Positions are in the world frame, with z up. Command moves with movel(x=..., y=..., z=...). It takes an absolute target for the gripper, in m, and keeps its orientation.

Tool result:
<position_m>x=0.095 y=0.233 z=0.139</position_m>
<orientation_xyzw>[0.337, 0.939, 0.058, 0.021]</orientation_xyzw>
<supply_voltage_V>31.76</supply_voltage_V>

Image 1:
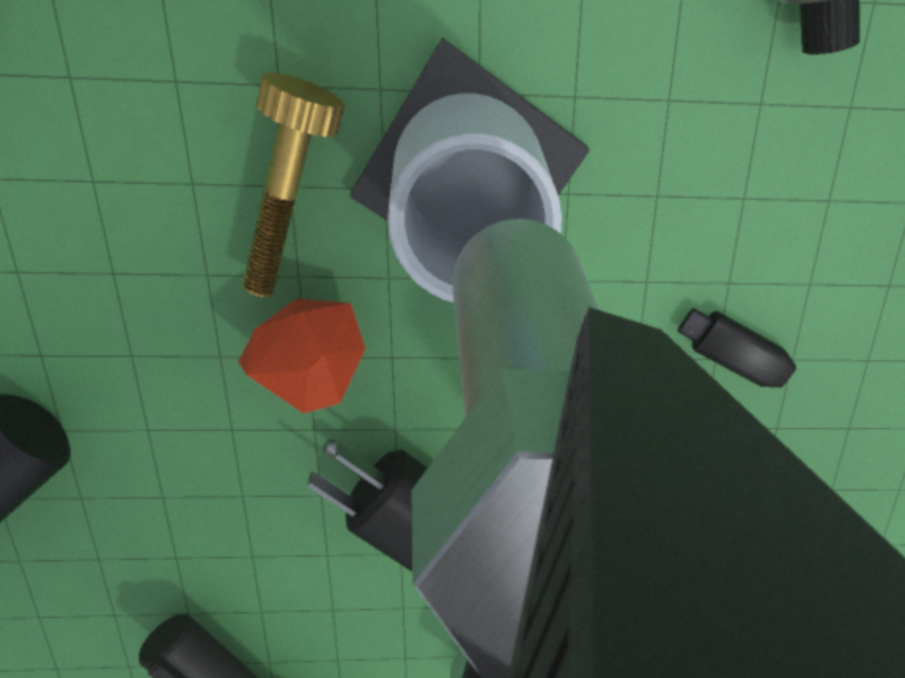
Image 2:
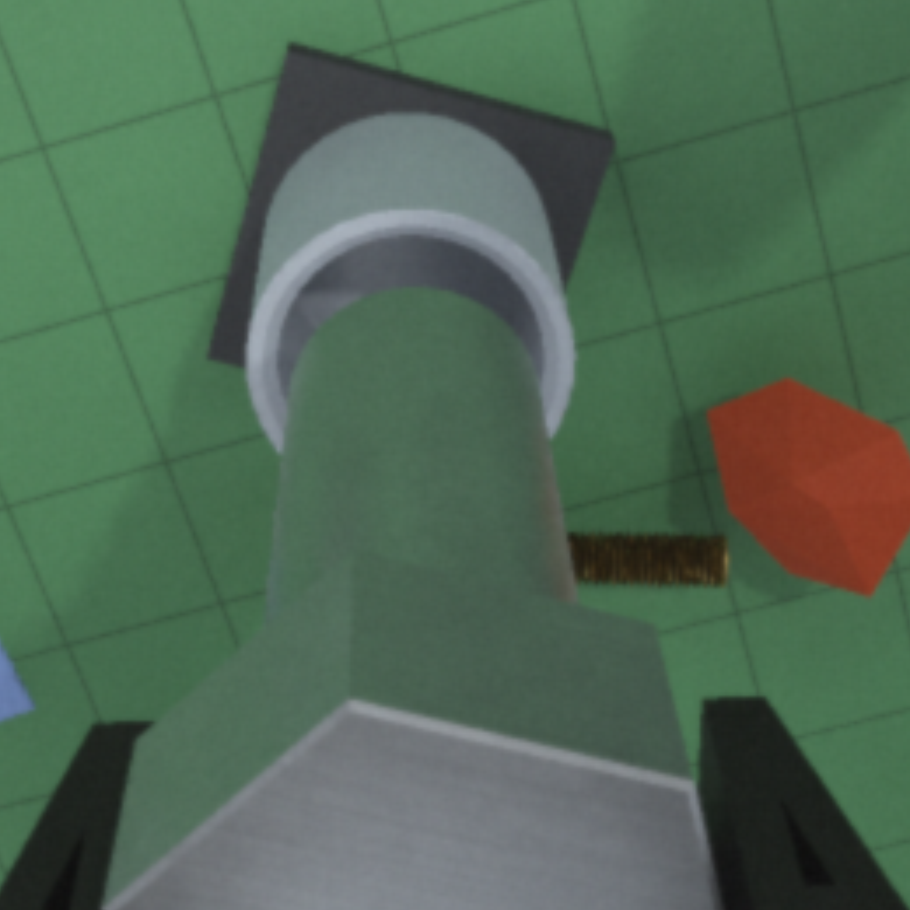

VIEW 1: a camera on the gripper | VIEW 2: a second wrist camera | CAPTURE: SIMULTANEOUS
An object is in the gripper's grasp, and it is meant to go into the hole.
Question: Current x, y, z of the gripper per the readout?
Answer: x=0.095 y=0.233 z=0.139
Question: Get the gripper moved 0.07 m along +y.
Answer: movel(x=0.095, y=0.303, z=0.139)
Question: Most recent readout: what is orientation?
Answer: [0.337, 0.939, 0.058, 0.021]
